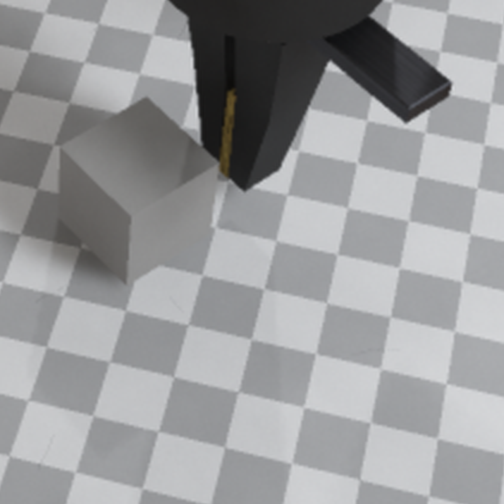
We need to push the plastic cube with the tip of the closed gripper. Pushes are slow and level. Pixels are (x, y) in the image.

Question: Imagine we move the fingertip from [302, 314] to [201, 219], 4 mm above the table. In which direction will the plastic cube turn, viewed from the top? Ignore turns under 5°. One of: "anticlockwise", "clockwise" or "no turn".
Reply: anticlockwise
